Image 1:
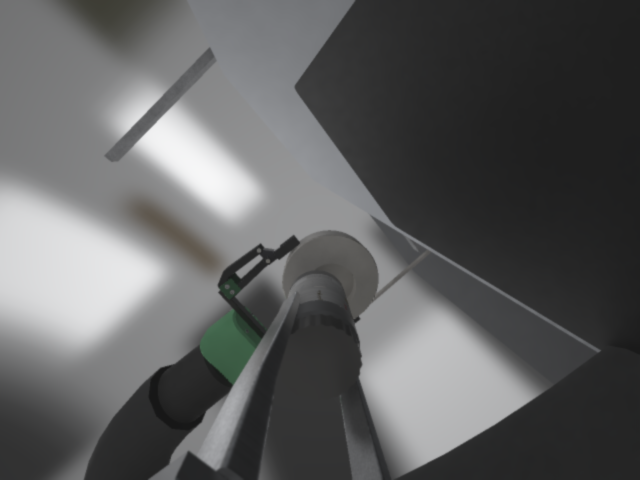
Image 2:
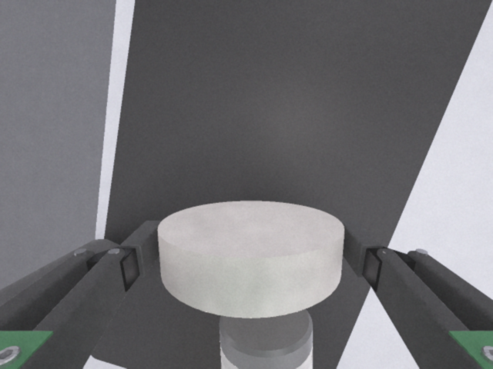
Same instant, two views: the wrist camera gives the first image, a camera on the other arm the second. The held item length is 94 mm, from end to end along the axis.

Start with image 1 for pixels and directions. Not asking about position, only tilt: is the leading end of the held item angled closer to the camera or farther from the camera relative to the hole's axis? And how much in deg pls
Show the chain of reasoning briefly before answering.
Leading end at [316, 296]
50 mm back along its center line: [317, 323]
If it were straight, that would be at [320, 324]
The difference has a component of 0.9 px closer to the camera
At about 1.15 px/mm, that's 0.9 / 1.15 = 0.8 mm
Its back end leans asin(0.8 / 50) = 1° that way, so its leading end points farther from the camera
=> 1° farther
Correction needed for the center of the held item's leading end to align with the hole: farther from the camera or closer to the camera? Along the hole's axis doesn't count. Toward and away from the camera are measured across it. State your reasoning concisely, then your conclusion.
Image 1: leading end at [316, 296], hole at [331, 287]
Image 2: leading end at [265, 316], hole at [242, 263]
Let g be the gap along the axis, d the offset away from image 1's camera, and s the offset to the right in image 1
s ≈ -16.4 mm
In image 1 it looks 4.1 mm out along the axis: 0.41 g + 0.91 d + 0.07 s = 4.1
In image 2 it looks 30.6 mm out along the axis: 0.89 g + 0.18 d - 0.41 s = 30.6
Solving: g = 28.2 mm, d = -7.0 mm
=> Farther
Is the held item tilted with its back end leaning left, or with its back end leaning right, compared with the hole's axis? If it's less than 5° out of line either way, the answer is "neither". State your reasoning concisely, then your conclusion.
Leading end at [316, 296]
50 mm back along its center line: [317, 323]
If it were straight, that would be at [320, 324]
The difference has a component of 2.3 px left
At about 1.28 px/mm, that's 2.3 / 1.28 = 1.8 mm
Its back end leans asin(1.8 / 50) = 2° that way, so its leading end points right
=> neither
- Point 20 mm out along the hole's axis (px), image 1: [333, 295]
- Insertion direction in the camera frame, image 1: [-0.06, -0.21, 0.98]
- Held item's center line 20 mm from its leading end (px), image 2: [265, 345]
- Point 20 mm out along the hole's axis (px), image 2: [243, 292]
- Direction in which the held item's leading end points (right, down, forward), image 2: [-0.03, -0.99, -0.15]
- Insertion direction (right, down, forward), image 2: [0.00, -0.98, -0.18]
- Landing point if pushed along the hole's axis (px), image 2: [265, 272]
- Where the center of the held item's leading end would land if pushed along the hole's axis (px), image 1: [315, 284]
